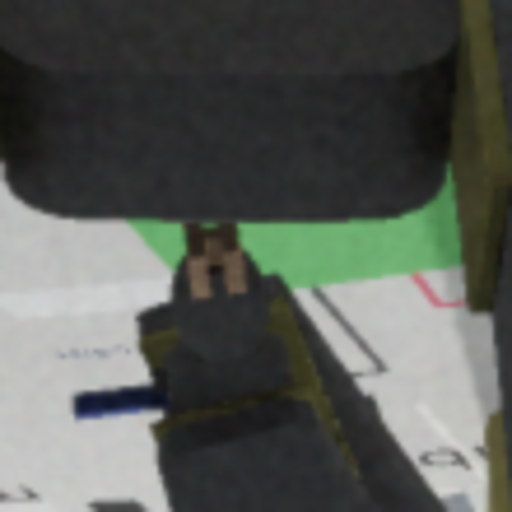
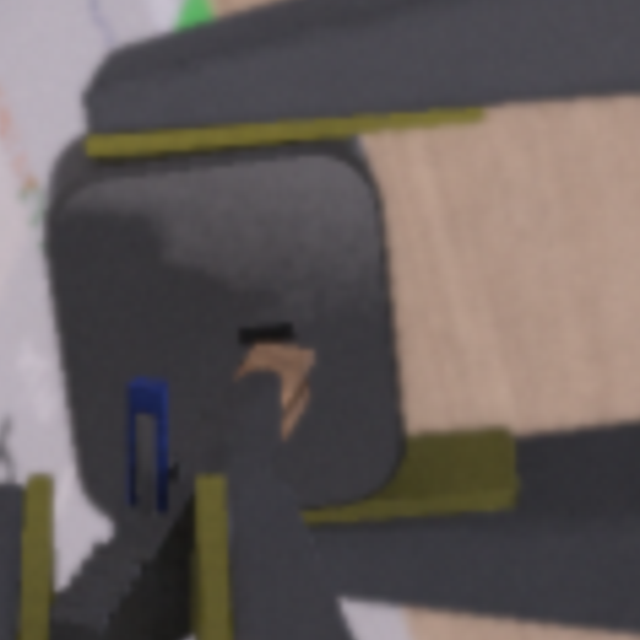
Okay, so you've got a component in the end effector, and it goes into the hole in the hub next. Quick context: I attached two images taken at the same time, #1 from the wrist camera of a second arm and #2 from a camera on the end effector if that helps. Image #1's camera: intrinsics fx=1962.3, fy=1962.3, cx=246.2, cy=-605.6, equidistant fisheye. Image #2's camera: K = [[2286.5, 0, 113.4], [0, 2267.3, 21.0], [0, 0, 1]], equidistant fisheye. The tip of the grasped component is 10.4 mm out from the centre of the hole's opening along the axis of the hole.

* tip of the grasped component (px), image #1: (211, 232)
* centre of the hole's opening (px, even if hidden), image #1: (236, 134)
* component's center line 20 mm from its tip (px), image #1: (222, 325)
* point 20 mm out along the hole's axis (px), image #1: (234, 301)
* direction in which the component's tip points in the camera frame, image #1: [-0.04, -0.78, -0.63]
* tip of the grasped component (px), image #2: (284, 369)
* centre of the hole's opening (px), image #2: (268, 351)
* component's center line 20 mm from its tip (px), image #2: (215, 476)
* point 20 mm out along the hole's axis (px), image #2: (283, 435)
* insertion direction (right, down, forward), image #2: [0.00, -0.21, 0.98]
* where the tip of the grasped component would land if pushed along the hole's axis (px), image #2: (276, 328)
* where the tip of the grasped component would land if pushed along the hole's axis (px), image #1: (211, 141)
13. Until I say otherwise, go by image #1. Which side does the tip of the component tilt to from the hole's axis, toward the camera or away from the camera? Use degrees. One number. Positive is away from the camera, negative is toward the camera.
-20
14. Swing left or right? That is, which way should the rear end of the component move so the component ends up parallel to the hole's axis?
left
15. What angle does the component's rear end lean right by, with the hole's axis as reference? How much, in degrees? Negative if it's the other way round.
3
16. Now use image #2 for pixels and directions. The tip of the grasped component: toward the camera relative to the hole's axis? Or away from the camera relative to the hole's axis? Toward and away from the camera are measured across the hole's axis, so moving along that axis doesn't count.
toward
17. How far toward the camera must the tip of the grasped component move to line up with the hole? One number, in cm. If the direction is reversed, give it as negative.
-0.2
